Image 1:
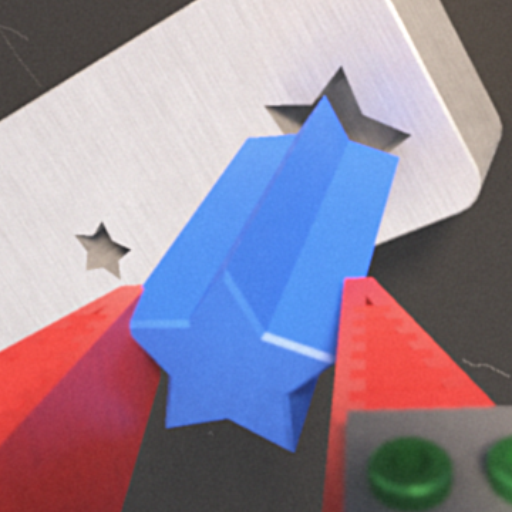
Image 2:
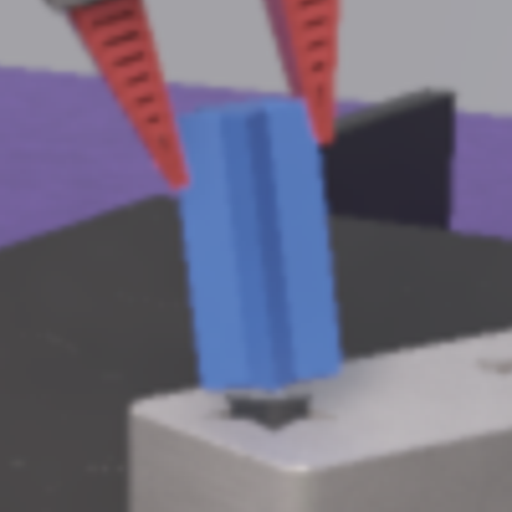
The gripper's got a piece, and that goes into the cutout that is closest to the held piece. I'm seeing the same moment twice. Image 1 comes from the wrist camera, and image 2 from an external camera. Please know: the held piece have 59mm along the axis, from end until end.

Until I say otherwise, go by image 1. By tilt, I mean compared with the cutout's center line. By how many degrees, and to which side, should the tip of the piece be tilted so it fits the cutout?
7° to the right

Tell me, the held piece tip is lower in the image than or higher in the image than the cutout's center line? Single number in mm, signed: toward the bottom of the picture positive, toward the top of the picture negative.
3

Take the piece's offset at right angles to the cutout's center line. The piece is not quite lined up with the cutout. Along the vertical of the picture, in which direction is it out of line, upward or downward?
Downward

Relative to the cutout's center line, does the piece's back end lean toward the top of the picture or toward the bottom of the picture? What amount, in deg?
Down, 5°

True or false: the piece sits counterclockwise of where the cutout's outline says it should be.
True.

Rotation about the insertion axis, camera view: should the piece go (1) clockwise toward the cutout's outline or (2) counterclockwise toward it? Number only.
1
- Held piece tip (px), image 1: (322, 168)
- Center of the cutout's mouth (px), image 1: (333, 143)
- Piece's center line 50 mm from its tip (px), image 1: (246, 329)
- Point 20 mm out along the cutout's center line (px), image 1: (298, 180)
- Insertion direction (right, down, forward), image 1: [0.30, -0.34, 0.89]
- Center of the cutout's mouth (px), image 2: (270, 411)
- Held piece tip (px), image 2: (270, 380)
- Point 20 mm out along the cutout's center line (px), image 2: (273, 320)
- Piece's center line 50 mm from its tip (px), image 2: (245, 148)
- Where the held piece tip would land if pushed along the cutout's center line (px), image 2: (270, 407)
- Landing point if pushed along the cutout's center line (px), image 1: (332, 157)

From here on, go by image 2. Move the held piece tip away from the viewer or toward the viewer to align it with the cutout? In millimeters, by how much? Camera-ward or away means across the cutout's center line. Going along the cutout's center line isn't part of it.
Toward, 3 mm

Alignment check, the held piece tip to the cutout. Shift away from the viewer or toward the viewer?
Toward
